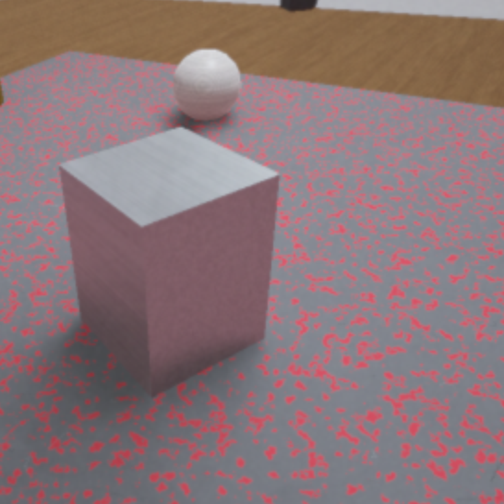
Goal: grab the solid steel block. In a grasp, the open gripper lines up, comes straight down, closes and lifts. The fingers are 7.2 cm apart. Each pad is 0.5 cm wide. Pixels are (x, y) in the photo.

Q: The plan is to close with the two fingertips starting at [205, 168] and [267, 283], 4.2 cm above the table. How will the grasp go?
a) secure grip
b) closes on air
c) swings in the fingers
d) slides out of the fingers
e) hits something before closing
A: d
